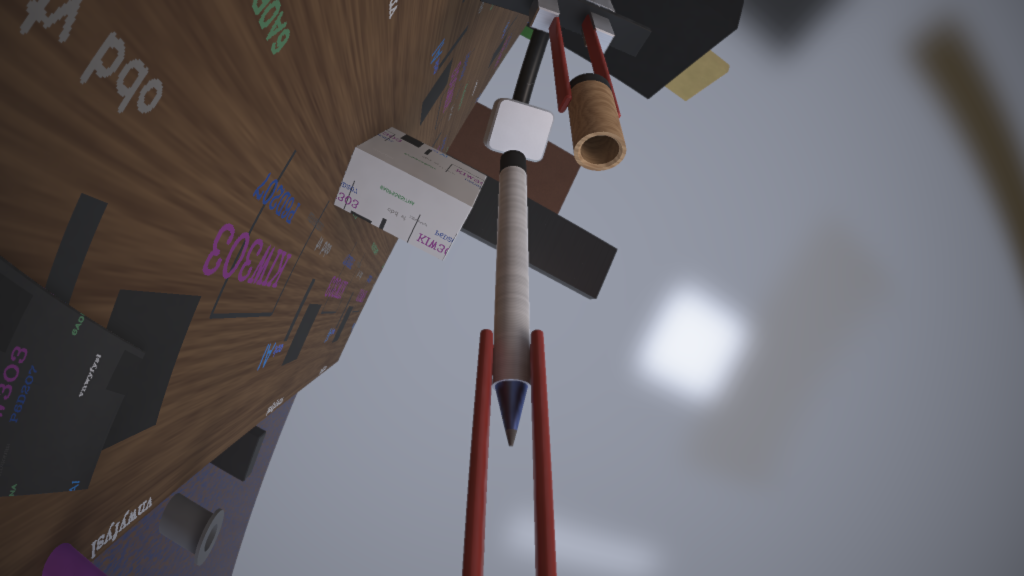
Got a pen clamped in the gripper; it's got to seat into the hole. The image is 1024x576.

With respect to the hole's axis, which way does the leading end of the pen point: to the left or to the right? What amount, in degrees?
1 degree left

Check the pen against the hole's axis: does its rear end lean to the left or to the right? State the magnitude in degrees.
1 degree right

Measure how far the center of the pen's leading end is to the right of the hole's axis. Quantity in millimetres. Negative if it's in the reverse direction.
-35

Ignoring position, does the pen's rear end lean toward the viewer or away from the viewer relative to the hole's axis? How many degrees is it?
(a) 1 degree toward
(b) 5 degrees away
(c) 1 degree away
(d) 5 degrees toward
d

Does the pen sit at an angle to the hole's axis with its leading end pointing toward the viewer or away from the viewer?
Away

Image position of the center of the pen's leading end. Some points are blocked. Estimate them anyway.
(513, 158)

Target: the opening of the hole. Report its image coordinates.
(600, 152)

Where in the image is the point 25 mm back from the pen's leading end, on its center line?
(512, 201)

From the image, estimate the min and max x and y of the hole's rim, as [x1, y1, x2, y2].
[580, 137, 619, 166]

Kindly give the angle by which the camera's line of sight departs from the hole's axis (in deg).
43

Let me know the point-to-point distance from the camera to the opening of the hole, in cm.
18.5 cm

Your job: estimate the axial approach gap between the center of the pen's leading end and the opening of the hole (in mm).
5

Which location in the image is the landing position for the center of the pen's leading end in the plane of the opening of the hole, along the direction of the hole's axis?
(513, 150)

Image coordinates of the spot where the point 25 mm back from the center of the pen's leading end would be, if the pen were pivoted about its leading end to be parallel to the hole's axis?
(512, 205)

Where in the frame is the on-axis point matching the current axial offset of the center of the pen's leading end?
(601, 160)
